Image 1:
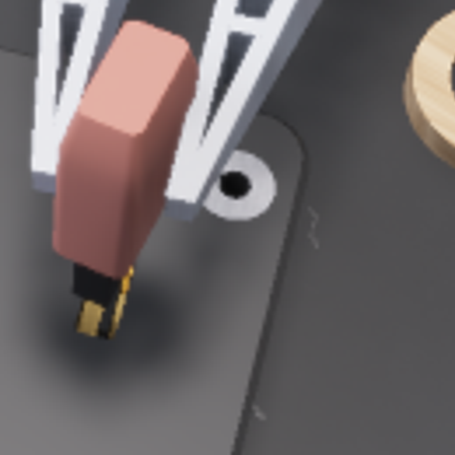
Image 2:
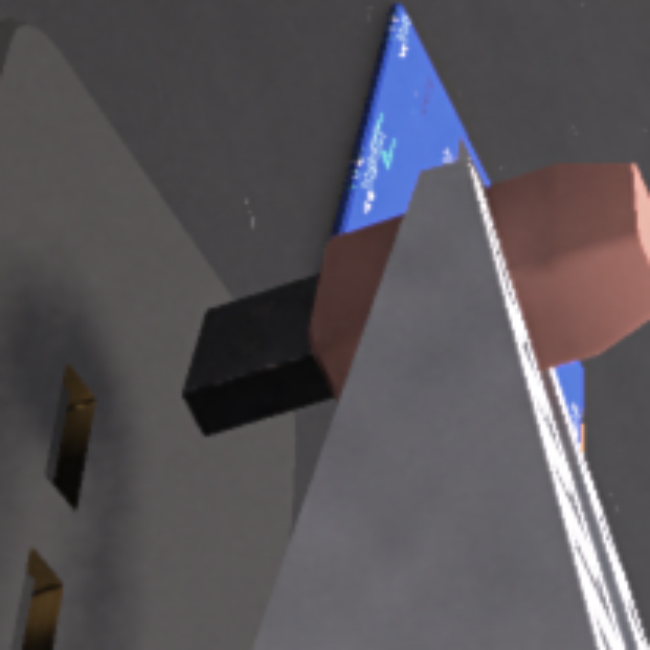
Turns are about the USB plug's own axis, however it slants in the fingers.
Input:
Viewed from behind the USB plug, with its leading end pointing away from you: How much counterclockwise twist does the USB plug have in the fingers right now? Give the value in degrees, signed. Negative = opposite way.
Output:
-11
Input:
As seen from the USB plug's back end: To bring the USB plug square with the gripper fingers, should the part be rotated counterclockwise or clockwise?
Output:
counterclockwise
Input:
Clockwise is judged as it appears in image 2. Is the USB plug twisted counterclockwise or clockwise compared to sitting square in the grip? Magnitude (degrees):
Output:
11° clockwise
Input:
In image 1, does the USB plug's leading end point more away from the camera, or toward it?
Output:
away
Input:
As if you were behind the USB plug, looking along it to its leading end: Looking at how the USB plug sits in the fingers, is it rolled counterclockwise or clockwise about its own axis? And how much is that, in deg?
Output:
11° clockwise
